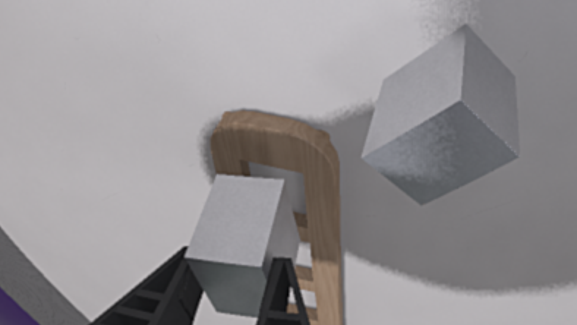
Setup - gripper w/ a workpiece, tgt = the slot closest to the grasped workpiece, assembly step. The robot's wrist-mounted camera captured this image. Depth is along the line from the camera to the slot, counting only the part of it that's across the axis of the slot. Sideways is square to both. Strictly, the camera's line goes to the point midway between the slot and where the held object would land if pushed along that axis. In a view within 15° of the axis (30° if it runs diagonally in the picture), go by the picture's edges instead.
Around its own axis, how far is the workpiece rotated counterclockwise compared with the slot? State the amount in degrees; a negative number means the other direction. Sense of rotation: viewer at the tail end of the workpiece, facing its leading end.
6.0
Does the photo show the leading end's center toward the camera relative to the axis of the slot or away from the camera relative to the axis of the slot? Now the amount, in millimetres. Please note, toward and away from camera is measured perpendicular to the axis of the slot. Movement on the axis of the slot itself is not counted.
9.4 mm toward
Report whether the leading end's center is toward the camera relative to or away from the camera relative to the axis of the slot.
toward
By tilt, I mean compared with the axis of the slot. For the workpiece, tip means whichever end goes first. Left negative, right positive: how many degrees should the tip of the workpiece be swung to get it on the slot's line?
5.2°
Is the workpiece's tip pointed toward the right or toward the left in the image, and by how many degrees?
Toward the left, 5.2°
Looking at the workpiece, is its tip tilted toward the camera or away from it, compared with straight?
away
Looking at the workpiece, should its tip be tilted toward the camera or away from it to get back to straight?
toward
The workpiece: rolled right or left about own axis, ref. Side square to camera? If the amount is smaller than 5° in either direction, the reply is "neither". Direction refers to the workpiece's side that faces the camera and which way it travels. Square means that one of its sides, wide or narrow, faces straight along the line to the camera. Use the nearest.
left
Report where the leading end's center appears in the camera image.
(260, 209)
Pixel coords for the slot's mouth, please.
(274, 196)
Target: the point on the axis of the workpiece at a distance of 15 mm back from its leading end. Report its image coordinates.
(247, 252)
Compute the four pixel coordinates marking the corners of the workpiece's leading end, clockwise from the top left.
(216, 174), (284, 179), (300, 240), (239, 234)
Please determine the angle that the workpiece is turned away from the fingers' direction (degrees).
2.9
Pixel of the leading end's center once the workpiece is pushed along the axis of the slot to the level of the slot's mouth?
(274, 176)
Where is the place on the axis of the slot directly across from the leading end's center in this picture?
(261, 228)
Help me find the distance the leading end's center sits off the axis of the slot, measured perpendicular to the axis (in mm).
9.7
